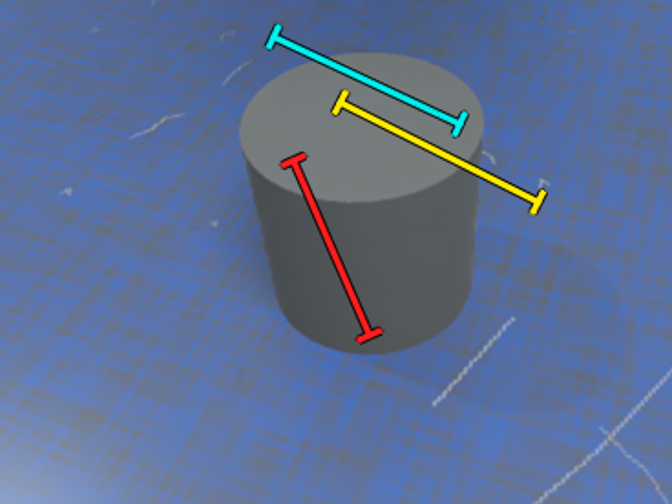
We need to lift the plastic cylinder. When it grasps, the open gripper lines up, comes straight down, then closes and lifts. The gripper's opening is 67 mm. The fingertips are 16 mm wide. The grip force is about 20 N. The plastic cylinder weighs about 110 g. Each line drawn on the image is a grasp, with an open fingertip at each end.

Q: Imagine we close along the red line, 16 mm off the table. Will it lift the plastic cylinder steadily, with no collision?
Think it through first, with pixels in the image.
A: Open fingertips: [293, 160] and [369, 335]
Way in: clear.
The fingers overlap it by 36 mm from their tips.
Width at the pads: 53 mm
Once gripped, the pads press on it about 10° from head-on.
Weight: about 110 g
Center of mass: [368, 203], 11 mm horizontally from the middle of where it's gripped
The pads can hold that.
Answer: Yes
